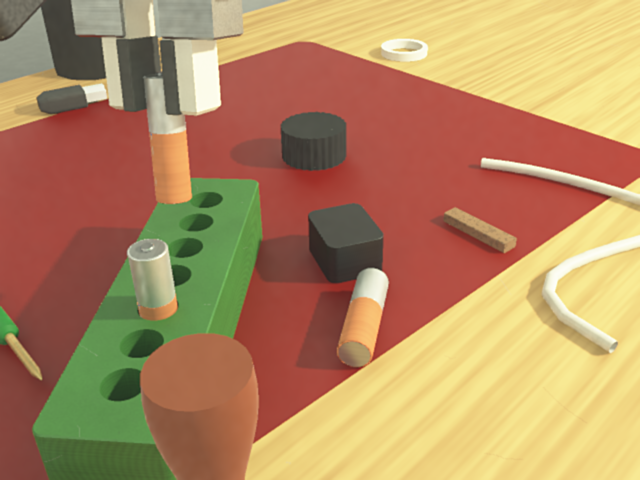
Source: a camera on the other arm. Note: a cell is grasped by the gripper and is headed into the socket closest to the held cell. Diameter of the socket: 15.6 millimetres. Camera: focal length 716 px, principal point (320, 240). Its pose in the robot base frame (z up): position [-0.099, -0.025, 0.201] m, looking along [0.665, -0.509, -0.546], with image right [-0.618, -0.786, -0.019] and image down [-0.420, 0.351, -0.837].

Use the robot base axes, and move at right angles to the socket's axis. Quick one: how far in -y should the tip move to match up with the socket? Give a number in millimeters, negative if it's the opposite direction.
+0.9
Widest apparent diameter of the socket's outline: 37 px
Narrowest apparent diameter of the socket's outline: 20 px
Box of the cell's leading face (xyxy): [156, 194, 191, 204]

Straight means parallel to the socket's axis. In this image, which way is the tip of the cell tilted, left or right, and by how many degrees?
Left, 3 degrees

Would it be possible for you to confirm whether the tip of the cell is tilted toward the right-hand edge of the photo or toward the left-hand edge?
It is tilted toward the left-hand edge.

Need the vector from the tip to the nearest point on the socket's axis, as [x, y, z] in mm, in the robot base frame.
[-1.7, -0.9, 0.0]
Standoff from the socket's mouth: 23.4 mm
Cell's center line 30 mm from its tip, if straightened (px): (163, 132)
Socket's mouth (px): (184, 247)

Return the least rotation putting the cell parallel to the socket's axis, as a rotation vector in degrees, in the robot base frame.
[-8, -10, 0]

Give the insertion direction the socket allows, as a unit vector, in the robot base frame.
[0.00, 0.00, -1.00]

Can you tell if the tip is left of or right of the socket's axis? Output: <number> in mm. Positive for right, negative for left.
-1.5

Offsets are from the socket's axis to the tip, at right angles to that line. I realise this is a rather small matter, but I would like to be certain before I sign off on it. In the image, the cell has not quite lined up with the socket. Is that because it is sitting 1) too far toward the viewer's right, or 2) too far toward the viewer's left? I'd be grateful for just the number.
2

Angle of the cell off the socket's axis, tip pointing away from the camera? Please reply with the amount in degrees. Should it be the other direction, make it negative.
-12

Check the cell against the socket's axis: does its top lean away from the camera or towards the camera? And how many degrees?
Away, 12°

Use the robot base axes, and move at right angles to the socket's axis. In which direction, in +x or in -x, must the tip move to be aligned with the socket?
-x
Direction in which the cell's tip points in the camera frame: [0.02, 0.94, 0.35]
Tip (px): (174, 199)
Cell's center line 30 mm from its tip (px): (167, 126)

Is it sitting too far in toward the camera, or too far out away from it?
Too far out away from it

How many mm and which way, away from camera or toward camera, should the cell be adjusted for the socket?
1.2 mm toward the camera.
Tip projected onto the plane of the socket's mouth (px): (181, 246)
